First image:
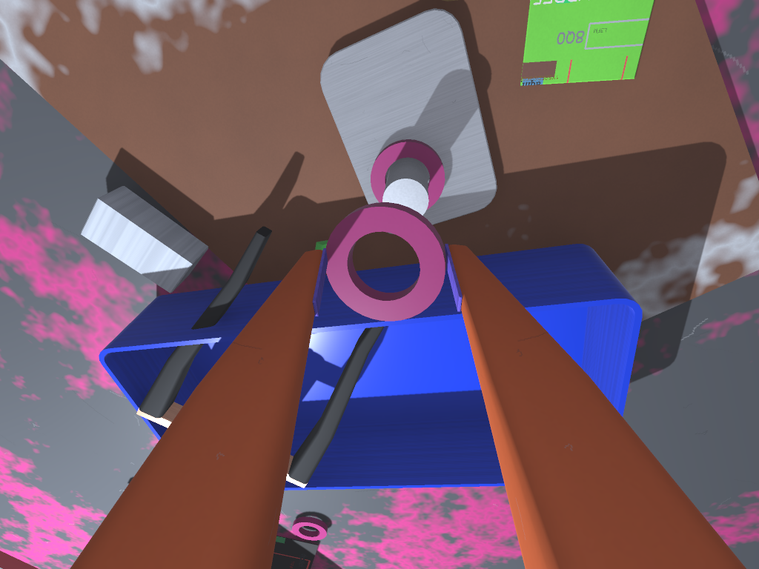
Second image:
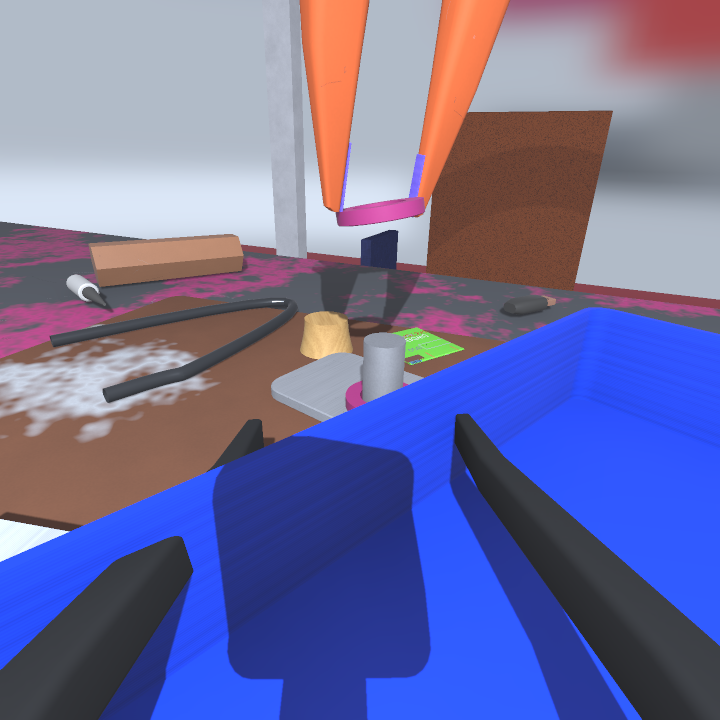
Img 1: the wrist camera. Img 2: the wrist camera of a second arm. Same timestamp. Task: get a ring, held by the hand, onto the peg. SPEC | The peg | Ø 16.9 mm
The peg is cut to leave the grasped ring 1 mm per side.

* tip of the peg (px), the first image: (405, 201)
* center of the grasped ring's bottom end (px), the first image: (386, 260)
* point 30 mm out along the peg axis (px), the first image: (402, 236)
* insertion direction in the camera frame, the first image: [0.09, -0.53, 0.84]
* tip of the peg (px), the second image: (384, 340)
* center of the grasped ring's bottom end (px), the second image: (381, 218)
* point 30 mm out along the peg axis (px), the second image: (388, 265)
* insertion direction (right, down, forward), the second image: [-0.03, 0.91, 0.41]
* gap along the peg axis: 47 mm
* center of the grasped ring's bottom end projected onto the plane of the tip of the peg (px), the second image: (376, 341)
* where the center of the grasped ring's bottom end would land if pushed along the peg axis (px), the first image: (396, 199)

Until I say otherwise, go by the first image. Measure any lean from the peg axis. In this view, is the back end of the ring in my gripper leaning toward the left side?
Yes

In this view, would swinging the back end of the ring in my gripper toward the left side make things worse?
Yes

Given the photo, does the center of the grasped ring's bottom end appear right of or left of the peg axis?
left

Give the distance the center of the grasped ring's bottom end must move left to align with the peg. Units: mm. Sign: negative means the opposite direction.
-4

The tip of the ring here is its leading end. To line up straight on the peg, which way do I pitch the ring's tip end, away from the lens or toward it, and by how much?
Toward the lens, 7°

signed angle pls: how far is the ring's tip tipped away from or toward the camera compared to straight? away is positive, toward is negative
+7°

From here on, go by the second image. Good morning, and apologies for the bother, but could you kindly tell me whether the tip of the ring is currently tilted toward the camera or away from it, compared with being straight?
Toward

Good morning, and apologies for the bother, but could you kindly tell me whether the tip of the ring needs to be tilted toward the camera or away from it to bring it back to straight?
Away

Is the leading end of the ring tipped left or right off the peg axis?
right
